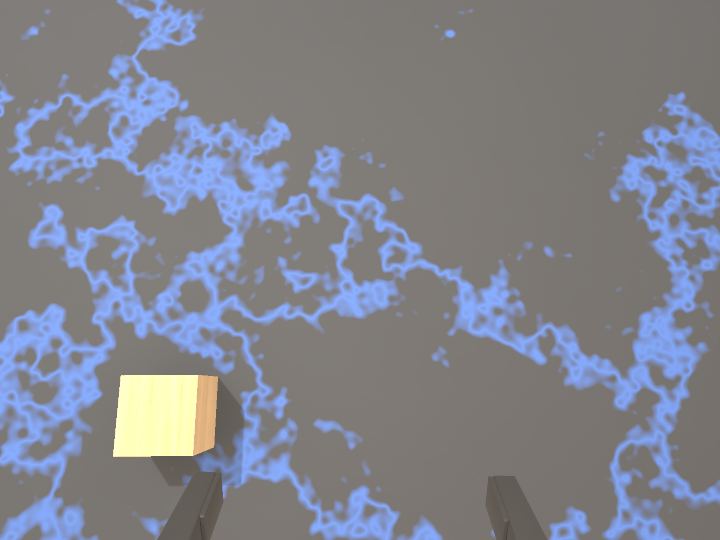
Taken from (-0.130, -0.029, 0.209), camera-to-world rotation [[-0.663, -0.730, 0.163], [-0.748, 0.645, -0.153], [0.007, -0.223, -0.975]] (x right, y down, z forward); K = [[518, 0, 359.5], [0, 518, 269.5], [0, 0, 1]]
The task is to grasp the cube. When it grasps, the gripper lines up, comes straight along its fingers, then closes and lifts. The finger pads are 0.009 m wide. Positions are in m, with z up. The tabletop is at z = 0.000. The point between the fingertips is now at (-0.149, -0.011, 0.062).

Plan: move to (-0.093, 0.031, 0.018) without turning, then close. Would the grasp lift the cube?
Yes

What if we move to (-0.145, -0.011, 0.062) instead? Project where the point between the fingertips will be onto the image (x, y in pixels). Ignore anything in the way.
(345, 477)

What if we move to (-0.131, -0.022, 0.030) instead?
(343, 406)

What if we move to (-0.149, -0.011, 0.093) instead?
(354, 517)

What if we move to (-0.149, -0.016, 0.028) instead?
(364, 458)

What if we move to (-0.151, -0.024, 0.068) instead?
(395, 463)

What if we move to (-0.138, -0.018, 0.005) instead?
(349, 422)
